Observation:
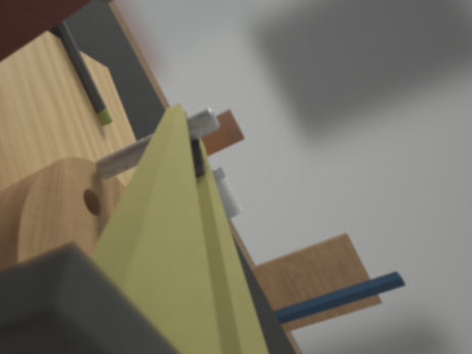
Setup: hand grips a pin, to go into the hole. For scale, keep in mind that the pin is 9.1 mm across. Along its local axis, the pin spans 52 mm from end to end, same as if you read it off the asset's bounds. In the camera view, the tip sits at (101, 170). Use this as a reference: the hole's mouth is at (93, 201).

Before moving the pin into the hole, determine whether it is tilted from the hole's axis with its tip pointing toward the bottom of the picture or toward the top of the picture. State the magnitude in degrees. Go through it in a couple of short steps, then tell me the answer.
Tip at (101, 170)
50 mm back along its center line: (211, 119)
If it were straight, that would be at (208, 115)
The difference has a component of 4.6 px toward the bottom of the picture
At about 2.65 px/mm, that's 4.6 / 2.65 = 1.7 mm
Its rear end leans asin(1.7 / 50) = 2° that way, so its tip points toward the top of the picture
Answer: 2° up
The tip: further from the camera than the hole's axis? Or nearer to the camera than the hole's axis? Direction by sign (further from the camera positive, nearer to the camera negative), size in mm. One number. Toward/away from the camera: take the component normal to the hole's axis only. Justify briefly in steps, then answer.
Tip at (101, 170), hole at (93, 201)
Gap along the axis ≈ 2.1 mm
Pushed straight in, it lands at (96, 172)
Its miss has a component of 16.2 px further from the camera
Scale that way ≈ 1.26 px/mm
Offset = 16.2 / 1.26 = 12.9 mm
Answer: 12.9
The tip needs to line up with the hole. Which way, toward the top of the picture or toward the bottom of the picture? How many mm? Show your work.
Tip at (101, 170), hole at (93, 201)
Gap along the axis ≈ 2.1 mm
Pushed straight in, it lands at (96, 172)
Its miss has a component of 24.7 px toward the top of the picture
Scale that way ≈ 2.52 px/mm
Offset = 24.7 / 2.52 = 9.8 mm
Answer: 9.8 mm down
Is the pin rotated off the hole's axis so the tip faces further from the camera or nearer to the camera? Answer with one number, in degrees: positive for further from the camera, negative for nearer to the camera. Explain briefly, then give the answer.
If it were straight, the pin would be seen about 63° from end-on
It's seen about 64° from end-on
Its rear end leans 64 - 63 = 1° further from the camera, so its tip points nearer to the camera
Answer: -1
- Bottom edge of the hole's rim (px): (99, 214)
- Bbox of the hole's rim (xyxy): [84, 188, 101, 215]
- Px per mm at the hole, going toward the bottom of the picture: 2.7
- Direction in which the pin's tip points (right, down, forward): [-0.88, 0.41, 0.24]
